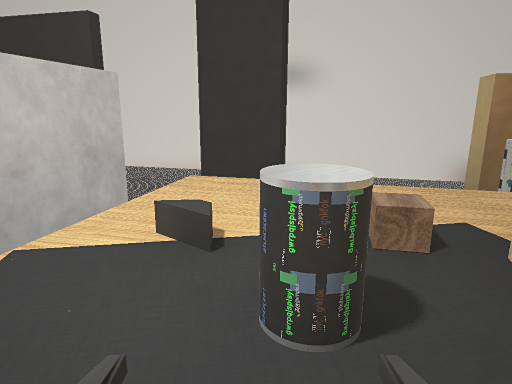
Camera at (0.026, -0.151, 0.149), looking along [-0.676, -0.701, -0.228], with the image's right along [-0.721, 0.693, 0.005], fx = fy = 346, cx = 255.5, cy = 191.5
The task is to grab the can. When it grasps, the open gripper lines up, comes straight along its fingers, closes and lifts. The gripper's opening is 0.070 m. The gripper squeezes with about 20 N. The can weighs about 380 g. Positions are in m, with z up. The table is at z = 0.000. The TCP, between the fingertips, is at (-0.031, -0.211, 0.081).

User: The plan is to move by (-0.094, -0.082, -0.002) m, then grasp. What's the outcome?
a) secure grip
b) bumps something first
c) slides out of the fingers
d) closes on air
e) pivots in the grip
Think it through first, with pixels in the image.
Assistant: Open fingertips: (217, 225) and (328, 225)
Their height above the table: 0.079 m
Way in: a finger hits the can at (334, 238).
Answer: b

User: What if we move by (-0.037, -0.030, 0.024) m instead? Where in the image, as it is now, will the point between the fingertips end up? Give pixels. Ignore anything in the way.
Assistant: (267, 225)
